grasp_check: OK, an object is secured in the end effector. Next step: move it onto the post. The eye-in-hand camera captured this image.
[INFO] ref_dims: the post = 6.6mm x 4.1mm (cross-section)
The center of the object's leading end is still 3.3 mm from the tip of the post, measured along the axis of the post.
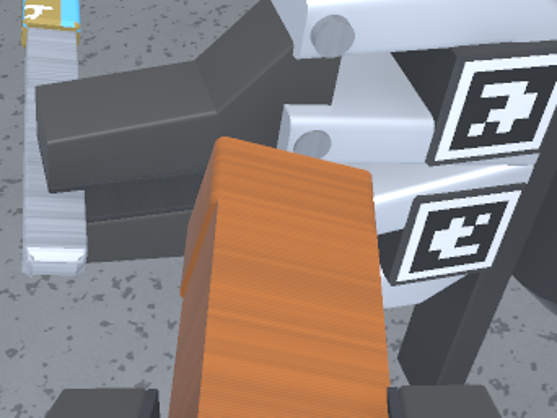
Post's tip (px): x=54, y=268
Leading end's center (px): x=277, y=200
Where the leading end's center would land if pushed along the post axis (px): x=272, y=178

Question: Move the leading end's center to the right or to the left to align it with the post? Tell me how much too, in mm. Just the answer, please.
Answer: 24 mm left

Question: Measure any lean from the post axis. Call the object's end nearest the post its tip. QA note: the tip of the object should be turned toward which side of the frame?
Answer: Left

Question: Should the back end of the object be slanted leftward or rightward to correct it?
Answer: It should be slanted rightward.

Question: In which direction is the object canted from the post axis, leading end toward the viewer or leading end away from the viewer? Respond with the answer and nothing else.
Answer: Away

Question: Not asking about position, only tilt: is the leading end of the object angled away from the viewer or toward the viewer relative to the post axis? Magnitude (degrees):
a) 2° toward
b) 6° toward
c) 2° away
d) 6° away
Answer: c

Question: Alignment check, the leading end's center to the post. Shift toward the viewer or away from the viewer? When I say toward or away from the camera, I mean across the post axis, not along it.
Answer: Away
